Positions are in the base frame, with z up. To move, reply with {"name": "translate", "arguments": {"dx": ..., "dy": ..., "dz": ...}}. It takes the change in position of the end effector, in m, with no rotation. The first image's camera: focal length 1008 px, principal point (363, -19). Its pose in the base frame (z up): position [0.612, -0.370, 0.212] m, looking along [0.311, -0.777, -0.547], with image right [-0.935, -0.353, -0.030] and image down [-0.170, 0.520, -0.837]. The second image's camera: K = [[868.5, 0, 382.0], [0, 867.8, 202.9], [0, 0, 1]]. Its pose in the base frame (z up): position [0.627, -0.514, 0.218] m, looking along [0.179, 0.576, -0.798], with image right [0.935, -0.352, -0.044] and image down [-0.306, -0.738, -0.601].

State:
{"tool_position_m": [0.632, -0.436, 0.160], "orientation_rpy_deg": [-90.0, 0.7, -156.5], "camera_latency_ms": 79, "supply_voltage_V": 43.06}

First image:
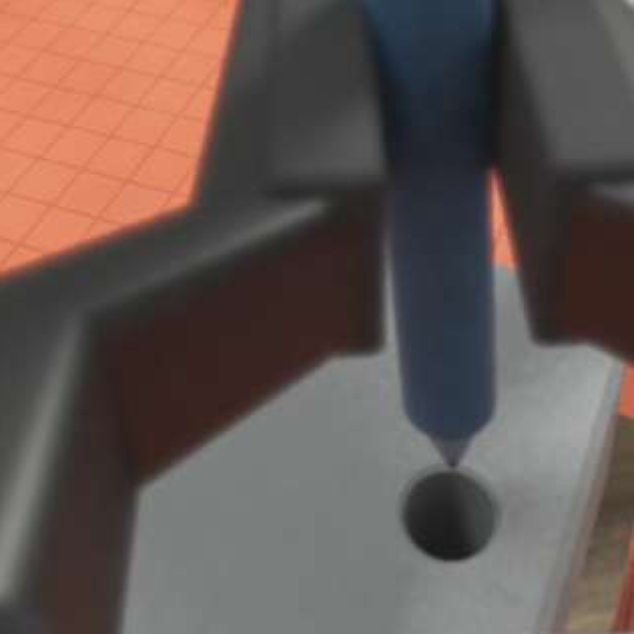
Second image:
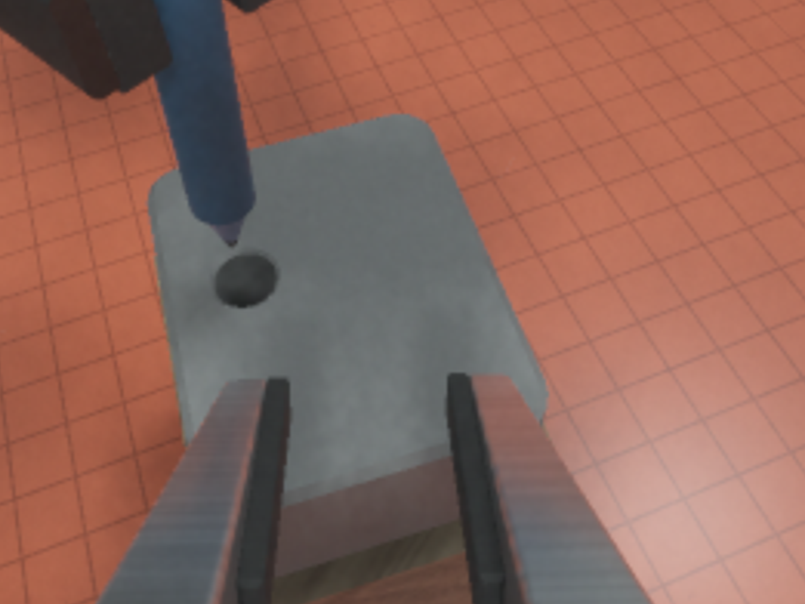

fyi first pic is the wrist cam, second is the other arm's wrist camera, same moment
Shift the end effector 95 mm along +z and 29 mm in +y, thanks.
{"name": "translate", "arguments": {"dx": 0.000, "dy": 0.029, "dz": 0.095}}

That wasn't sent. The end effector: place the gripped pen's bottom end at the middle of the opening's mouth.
{"name": "translate", "arguments": {"dx": 0.000, "dy": 0.000, "dz": -0.010}}
